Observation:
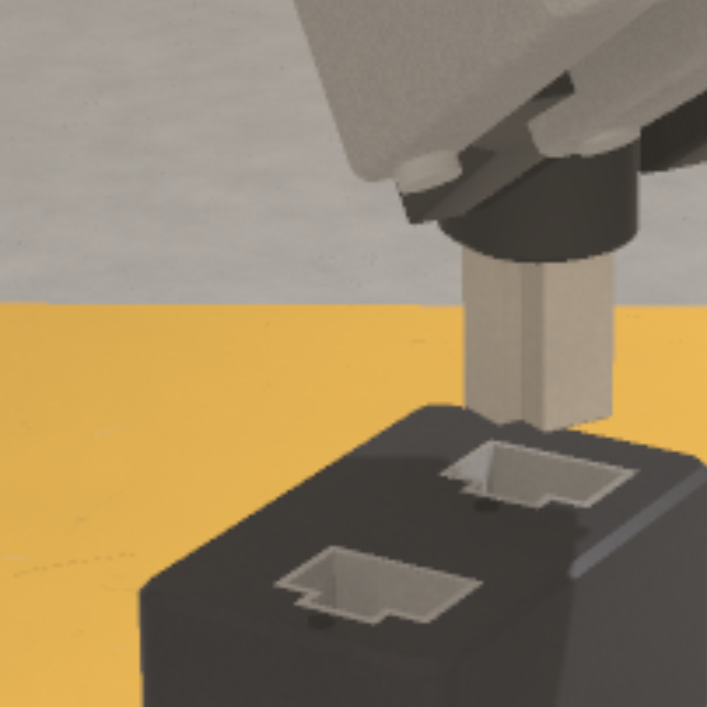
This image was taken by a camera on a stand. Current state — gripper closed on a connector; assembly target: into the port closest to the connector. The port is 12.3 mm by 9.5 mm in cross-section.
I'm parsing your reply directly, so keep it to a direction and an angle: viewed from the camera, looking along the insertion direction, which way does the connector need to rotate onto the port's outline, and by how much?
counterclockwise 27.3°

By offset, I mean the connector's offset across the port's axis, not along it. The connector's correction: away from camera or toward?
Away from the camera.

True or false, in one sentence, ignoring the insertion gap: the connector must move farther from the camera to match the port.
True, it must move farther from the camera.
